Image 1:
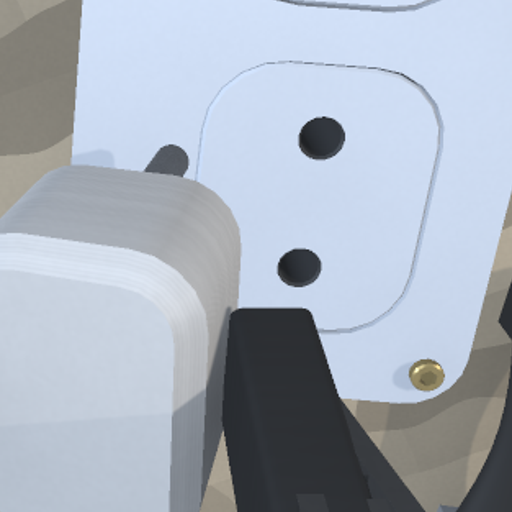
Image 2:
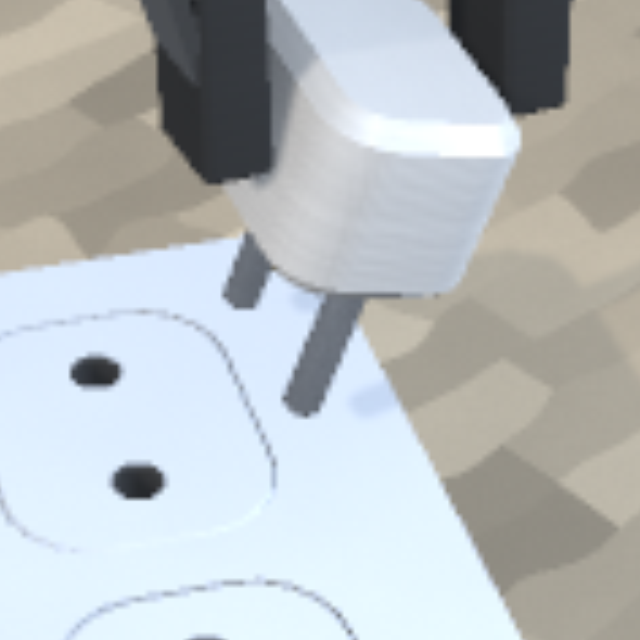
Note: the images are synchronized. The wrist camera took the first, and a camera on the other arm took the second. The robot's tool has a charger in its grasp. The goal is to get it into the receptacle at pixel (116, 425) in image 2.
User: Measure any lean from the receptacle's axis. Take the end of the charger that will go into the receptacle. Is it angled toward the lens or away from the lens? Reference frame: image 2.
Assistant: Toward the lens
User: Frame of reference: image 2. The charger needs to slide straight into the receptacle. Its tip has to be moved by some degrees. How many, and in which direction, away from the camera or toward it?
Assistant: 5 degrees, away from the camera.
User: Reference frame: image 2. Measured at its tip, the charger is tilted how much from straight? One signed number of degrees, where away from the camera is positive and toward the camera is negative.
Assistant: -5°
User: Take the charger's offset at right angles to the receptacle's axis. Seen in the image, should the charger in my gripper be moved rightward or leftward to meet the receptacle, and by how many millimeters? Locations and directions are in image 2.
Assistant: Leftward, 16.9 mm
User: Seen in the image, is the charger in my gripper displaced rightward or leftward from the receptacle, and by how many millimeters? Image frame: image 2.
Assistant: Rightward, 16.9 mm
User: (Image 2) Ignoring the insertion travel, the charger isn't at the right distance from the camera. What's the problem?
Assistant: It's too far from the camera.
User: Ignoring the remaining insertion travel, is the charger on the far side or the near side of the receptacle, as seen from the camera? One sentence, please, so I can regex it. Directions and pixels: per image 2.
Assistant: It is on the far side.
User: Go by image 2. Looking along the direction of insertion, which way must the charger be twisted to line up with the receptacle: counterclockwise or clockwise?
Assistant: clockwise
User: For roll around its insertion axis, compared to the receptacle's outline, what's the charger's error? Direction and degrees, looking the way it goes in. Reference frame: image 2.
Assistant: Counterclockwise 4°
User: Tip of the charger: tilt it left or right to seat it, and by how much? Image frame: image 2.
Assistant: Right by 15°
